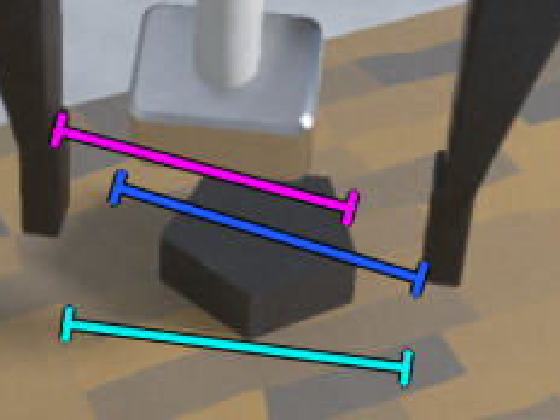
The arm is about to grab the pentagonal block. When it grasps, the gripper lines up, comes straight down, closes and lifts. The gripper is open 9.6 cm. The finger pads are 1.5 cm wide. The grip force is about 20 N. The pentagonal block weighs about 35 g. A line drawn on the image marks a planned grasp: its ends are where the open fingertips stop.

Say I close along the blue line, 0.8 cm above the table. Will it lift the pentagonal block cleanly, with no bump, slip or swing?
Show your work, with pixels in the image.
Open fingertips: [117, 187] and [419, 278]
Way in: clear.
The fingers overlap it by 1.0 cm from their tips.
Width at the pads: 5.2 cm
Once gripped, the pads press on it about 20° from head-on.
Weight: about 35 g
Center of mass: [260, 247], 0.8 cm horizontally from the middle of where it's gripped
The pads can hold that.
Answer: Yes.
